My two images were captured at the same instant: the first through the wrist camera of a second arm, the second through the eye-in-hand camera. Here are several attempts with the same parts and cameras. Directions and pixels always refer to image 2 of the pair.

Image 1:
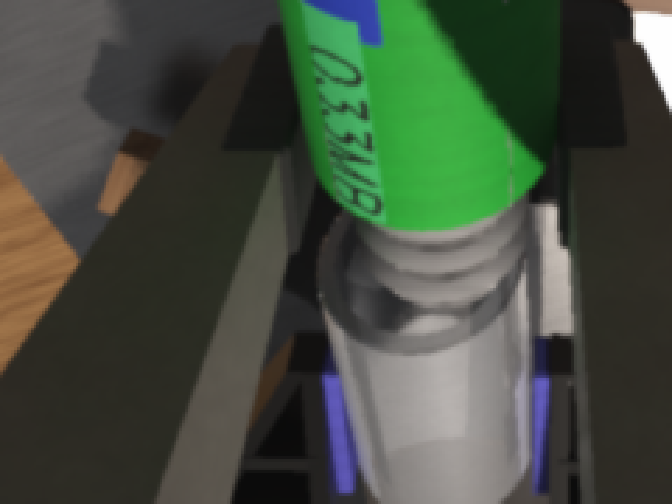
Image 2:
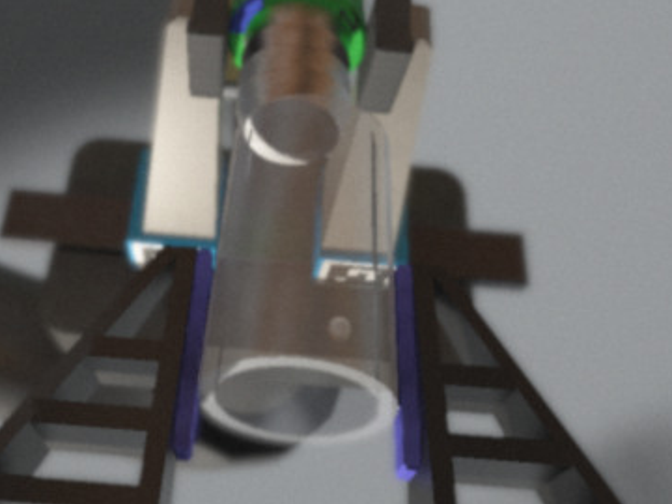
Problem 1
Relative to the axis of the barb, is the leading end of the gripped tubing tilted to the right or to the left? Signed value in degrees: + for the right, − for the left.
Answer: 1.6
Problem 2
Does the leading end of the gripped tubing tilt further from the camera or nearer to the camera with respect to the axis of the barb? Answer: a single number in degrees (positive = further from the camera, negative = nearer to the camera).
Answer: -2.8
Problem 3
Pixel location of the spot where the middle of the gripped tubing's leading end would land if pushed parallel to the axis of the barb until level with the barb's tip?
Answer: x=311, y=131

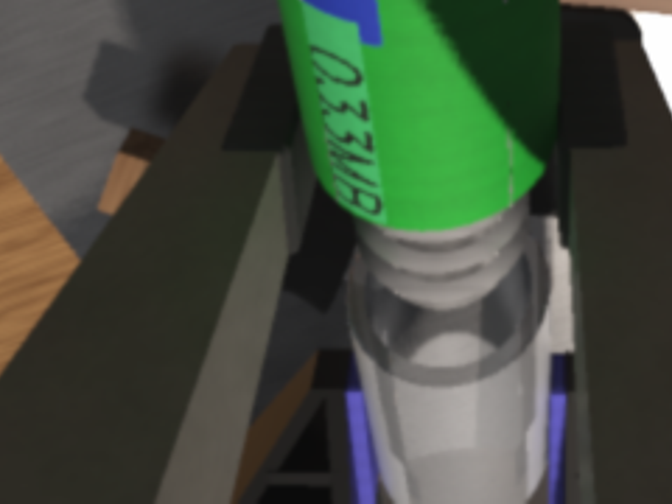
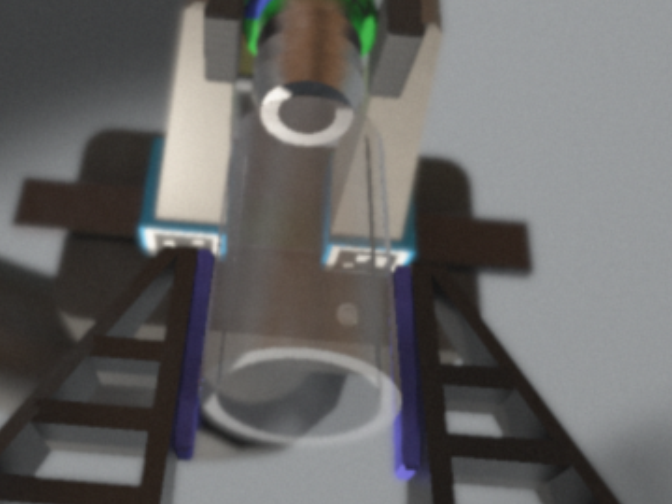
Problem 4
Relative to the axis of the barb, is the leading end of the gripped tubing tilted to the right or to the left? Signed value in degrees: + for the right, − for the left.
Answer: 0.0
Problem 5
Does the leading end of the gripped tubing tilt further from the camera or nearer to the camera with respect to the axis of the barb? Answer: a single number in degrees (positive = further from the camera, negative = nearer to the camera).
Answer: 0.1
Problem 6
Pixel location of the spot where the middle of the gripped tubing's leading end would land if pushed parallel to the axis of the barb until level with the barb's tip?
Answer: x=307, y=114
